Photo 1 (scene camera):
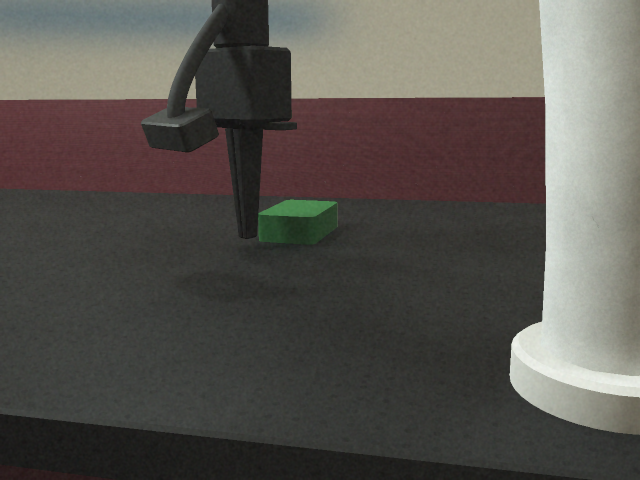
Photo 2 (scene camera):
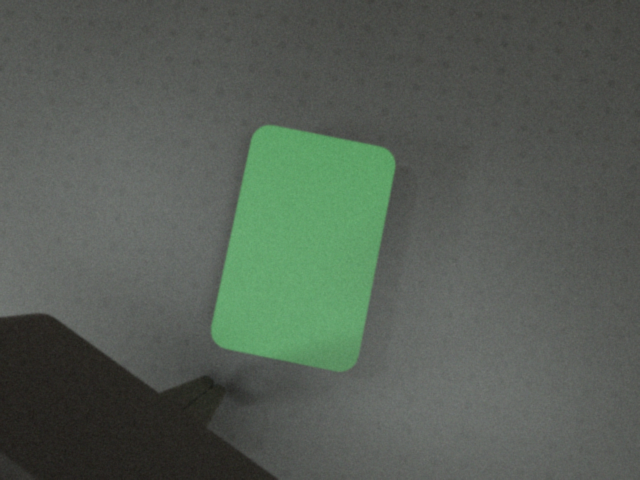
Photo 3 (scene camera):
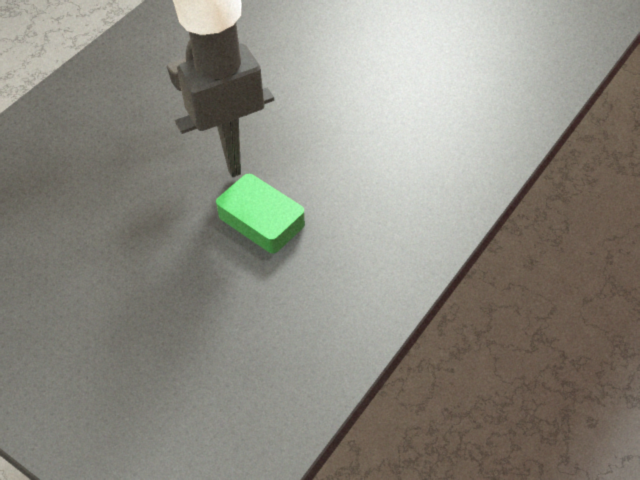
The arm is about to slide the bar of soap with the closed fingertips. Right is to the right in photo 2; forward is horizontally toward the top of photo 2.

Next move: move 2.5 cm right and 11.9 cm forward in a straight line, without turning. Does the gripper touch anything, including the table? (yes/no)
yes
